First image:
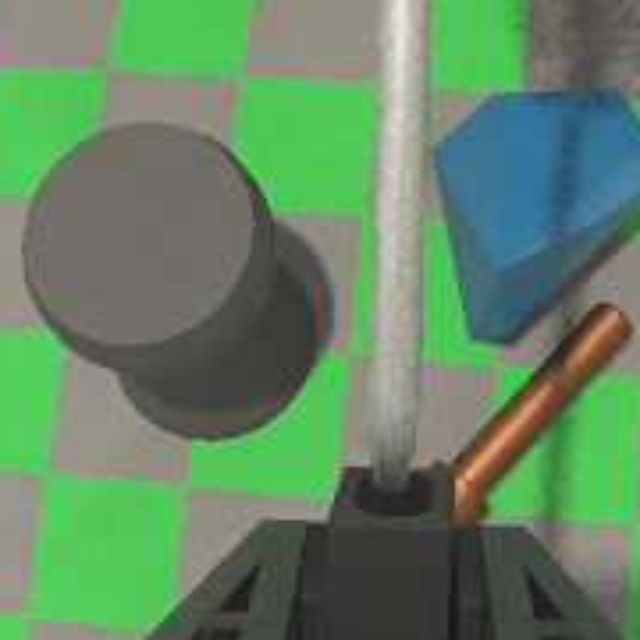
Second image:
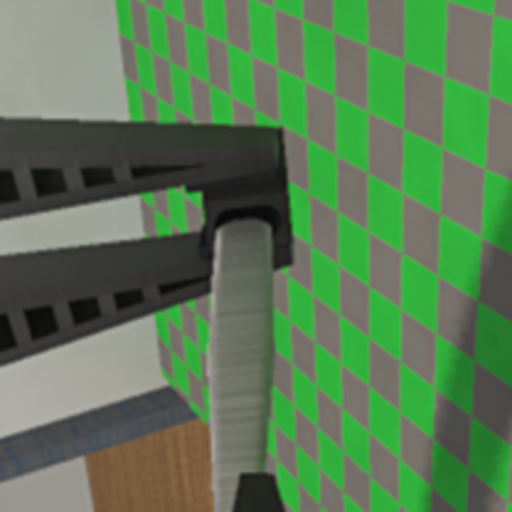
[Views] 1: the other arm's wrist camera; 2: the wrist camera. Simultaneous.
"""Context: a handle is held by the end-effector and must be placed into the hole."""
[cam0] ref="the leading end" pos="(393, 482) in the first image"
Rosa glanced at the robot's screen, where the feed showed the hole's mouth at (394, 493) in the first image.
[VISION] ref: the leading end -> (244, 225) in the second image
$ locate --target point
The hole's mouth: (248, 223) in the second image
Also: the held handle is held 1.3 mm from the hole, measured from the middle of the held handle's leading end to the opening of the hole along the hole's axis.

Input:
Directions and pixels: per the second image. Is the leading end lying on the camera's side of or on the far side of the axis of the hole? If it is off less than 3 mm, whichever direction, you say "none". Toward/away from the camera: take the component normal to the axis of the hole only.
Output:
none
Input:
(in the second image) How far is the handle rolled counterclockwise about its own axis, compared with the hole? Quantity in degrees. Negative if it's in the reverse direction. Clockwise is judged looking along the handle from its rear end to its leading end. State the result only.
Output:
0
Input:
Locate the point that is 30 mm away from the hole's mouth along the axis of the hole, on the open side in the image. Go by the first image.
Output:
(404, 153)
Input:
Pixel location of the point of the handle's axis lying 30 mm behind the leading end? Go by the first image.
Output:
(402, 139)
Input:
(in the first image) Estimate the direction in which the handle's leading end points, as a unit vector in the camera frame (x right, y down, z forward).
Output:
[-0.03, 0.96, 0.28]
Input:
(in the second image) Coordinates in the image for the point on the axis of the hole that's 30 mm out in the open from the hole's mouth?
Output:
(248, 289)
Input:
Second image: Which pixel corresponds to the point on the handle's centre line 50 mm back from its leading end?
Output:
(241, 348)
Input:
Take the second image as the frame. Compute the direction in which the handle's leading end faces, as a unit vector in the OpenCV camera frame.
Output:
[0.00, -0.54, 0.84]
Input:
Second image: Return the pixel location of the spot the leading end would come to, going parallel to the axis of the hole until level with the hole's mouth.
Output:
(244, 223)
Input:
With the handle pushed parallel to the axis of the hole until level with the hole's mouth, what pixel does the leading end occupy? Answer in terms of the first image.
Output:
(392, 496)
